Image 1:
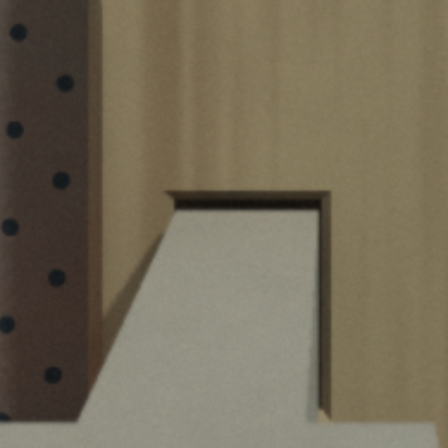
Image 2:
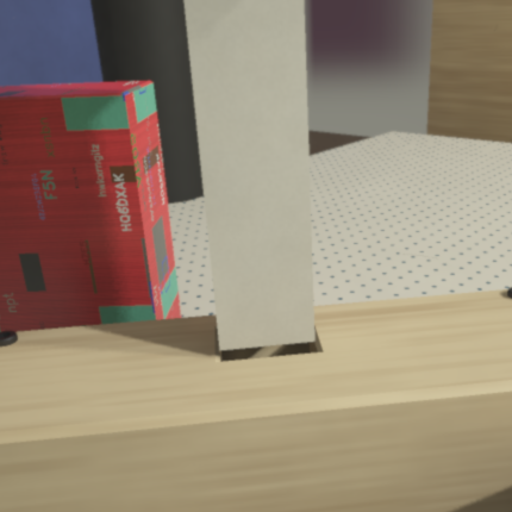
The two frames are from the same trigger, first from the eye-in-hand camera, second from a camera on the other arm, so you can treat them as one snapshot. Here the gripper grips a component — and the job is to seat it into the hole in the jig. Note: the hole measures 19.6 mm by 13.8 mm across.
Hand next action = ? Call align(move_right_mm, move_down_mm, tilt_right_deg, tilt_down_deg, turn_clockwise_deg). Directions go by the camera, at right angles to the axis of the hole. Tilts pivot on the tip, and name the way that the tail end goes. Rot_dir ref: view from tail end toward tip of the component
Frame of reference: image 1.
align(-0.1, -0.2, 0, 0, 0)
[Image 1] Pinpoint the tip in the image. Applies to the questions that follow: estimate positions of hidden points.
(247, 314)
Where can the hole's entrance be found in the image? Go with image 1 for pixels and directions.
(247, 306)
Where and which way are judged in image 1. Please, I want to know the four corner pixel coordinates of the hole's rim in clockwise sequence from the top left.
(172, 200), (321, 200), (321, 412), (172, 412)
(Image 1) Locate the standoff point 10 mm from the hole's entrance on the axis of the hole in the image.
(241, 334)
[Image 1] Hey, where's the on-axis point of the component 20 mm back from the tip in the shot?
(234, 376)
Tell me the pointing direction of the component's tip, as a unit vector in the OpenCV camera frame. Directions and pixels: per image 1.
[0.00, -0.01, 1.00]
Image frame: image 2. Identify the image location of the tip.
(265, 330)
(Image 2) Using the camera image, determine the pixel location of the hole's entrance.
(266, 338)
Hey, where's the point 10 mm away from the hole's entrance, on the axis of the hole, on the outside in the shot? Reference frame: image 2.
(263, 294)
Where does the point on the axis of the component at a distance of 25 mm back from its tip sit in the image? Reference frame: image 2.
(257, 214)
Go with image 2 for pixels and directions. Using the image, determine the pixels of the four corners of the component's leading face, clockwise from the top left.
(218, 320), (305, 312), (315, 341), (219, 350)
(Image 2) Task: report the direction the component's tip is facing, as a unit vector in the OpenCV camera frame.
[0.04, 0.92, 0.40]
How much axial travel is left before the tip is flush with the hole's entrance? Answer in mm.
2 mm
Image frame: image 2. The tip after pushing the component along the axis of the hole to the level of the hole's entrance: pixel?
(265, 338)
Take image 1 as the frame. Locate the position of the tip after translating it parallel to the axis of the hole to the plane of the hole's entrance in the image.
(248, 309)
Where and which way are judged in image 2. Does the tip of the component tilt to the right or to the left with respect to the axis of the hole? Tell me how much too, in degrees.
0°
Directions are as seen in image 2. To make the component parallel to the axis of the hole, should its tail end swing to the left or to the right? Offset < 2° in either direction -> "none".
none
